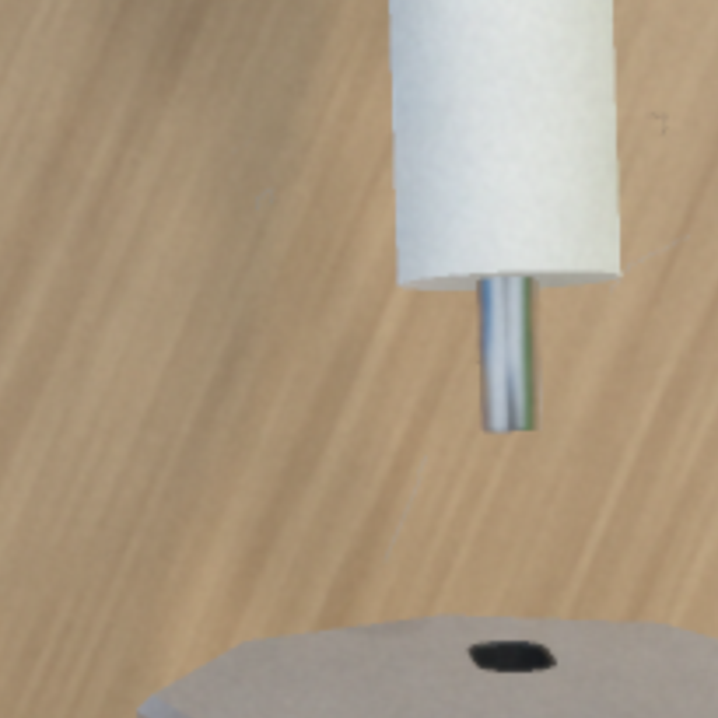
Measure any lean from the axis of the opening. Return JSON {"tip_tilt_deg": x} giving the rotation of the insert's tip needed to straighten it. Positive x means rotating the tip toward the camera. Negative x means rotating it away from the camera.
{"tip_tilt_deg": -6}

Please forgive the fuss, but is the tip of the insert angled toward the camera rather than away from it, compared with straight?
Yes
